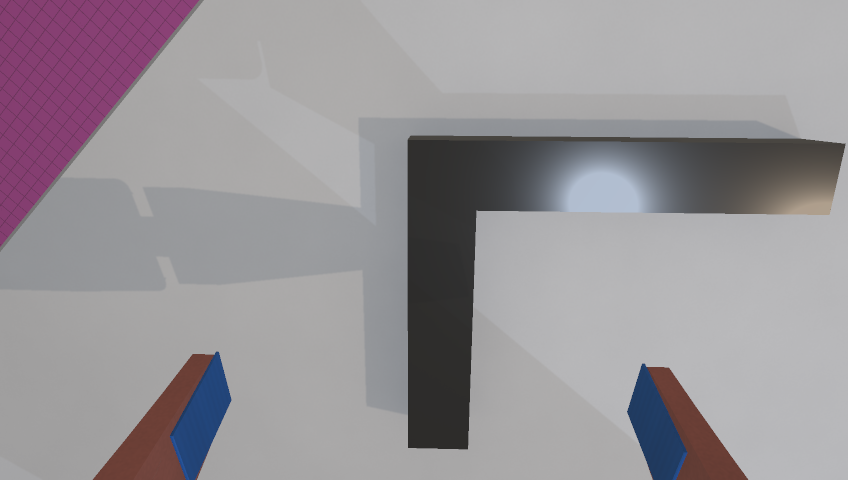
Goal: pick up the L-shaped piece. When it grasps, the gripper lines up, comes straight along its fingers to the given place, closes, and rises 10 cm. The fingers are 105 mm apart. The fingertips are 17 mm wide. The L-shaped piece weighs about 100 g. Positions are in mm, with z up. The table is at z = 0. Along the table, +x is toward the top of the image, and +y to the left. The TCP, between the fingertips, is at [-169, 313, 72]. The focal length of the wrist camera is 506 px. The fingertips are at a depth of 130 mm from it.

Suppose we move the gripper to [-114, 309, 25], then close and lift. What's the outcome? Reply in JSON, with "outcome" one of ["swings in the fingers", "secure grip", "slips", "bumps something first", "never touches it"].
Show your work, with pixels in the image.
Open fingertips: [277, 146] and [609, 152]
Their height above the table: 25 mm
Way in: clear.
Between the pads: nothing. They close 2 mm short of it.
Answer: {"outcome": "never touches it"}

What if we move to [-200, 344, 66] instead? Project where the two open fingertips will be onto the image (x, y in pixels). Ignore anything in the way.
[138, 459] and [502, 471]

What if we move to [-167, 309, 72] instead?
[240, 369] and [651, 381]
